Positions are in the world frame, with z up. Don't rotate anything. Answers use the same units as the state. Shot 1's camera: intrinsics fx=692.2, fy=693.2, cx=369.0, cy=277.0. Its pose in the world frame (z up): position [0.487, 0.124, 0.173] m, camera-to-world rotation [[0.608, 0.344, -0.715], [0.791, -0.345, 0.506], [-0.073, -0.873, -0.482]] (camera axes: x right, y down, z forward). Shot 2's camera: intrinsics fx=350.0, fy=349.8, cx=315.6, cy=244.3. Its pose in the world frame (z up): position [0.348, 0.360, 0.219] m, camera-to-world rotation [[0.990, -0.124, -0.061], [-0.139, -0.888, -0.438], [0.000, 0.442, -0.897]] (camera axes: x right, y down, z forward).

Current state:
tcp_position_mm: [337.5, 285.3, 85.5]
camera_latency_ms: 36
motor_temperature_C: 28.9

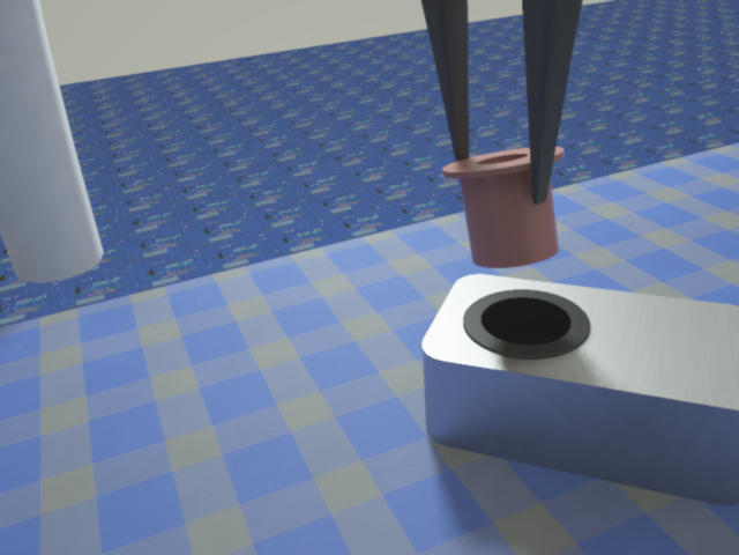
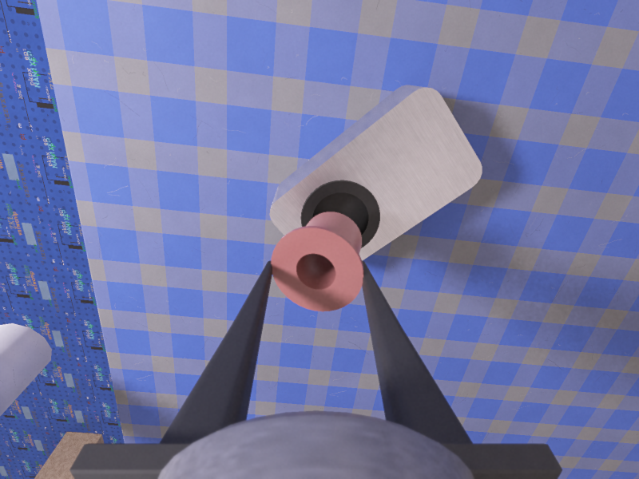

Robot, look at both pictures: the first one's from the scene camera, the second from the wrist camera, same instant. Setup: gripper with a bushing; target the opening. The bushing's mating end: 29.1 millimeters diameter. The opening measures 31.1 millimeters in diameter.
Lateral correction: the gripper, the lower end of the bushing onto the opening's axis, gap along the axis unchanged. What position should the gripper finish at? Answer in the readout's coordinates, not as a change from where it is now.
[343.0, 285.5, 85.5]
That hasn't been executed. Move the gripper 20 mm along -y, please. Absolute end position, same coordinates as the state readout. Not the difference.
[337.5, 265.3, 85.5]
